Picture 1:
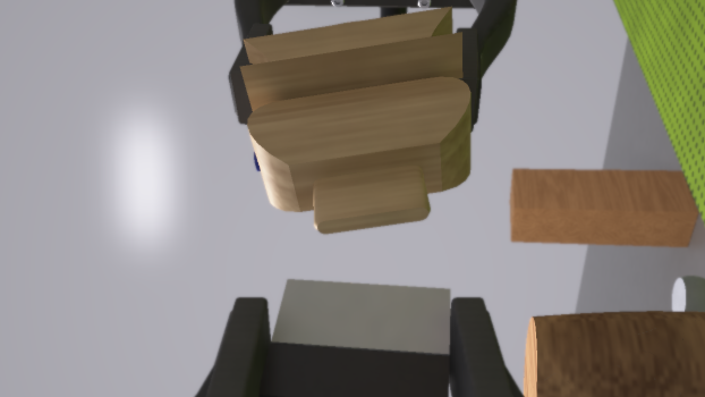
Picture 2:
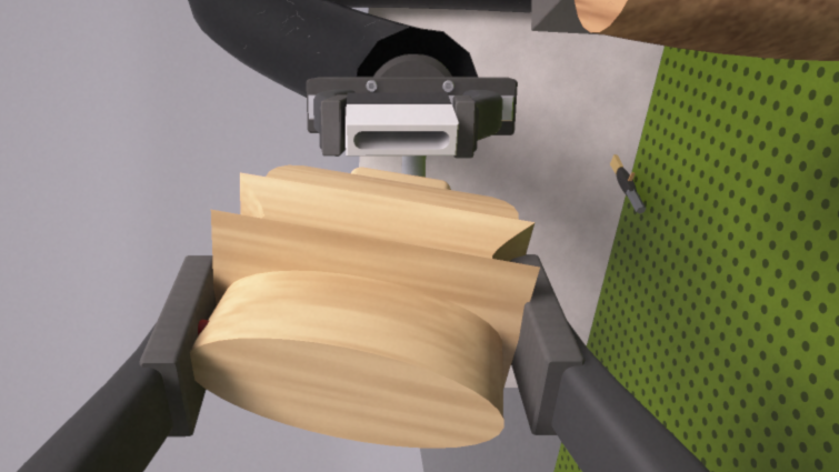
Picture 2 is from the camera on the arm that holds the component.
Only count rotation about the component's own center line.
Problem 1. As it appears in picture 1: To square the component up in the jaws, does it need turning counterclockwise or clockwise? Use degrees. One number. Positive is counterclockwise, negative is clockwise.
-6
